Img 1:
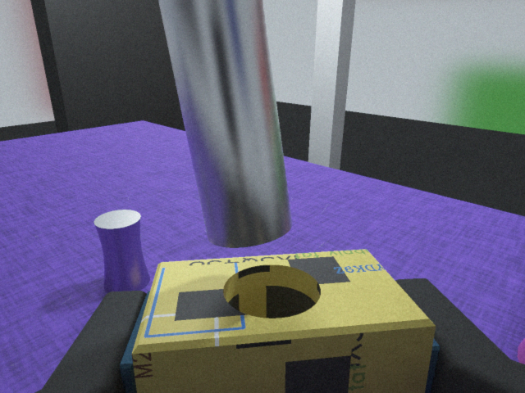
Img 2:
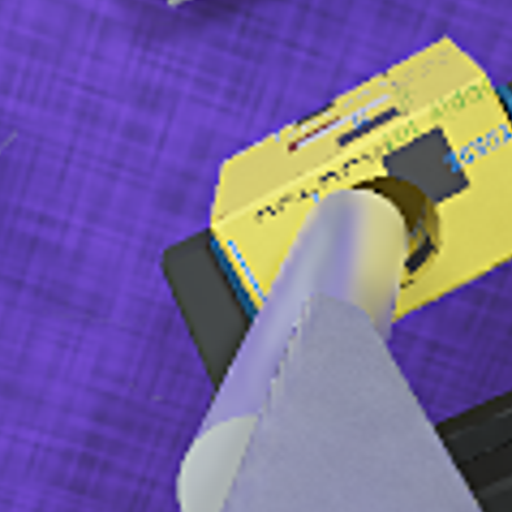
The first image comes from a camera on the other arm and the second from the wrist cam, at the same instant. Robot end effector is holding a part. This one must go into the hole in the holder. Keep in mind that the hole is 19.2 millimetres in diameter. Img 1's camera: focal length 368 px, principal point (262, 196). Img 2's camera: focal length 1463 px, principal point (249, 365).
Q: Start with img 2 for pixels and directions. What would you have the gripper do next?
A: Tilt the part's rear end 8 degrees right and 2 degrees toward the top of the picture, pivoting on its tip. Shift the part 5.2 mm right and 1.6 mm toward the bottom of the picture. Then guide it straight in.
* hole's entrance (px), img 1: (271, 288)
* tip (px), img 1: (250, 228)
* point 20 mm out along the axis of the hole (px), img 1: (272, 191)
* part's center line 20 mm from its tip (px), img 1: (232, 127)
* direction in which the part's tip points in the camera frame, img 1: [0.15, 0.95, 0.29]
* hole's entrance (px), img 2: (382, 234)
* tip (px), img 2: (353, 241)
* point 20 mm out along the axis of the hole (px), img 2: (391, 265)
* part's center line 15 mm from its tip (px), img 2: (344, 269)
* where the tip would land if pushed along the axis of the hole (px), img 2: (350, 225)
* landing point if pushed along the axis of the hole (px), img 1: (250, 279)
